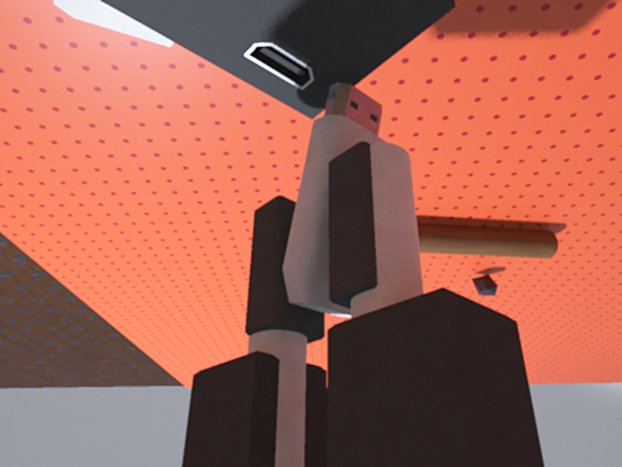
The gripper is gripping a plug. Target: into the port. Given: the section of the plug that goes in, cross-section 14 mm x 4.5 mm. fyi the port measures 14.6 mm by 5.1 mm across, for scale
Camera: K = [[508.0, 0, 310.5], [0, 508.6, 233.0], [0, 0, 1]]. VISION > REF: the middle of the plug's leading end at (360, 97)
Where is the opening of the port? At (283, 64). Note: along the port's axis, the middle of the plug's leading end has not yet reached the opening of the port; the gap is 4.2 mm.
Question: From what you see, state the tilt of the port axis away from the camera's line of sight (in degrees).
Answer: 44 deg
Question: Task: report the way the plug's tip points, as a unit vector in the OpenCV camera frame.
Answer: [0.19, -0.95, 0.25]
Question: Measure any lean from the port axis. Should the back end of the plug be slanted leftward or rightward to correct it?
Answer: It should be slanted rightward.
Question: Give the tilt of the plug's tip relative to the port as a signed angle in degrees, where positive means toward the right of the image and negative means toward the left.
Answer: +12°
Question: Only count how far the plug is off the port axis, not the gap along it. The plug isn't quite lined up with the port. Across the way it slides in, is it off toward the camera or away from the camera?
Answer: away
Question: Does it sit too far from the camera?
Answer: Yes.
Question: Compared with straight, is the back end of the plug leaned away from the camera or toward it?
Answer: Away from the camera
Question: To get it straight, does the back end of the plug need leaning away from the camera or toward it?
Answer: Toward the camera
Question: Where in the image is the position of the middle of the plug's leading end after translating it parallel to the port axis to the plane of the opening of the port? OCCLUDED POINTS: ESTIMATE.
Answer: (359, 83)
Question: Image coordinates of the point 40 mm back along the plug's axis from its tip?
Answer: (327, 273)
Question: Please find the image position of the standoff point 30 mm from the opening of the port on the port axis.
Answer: (280, 181)
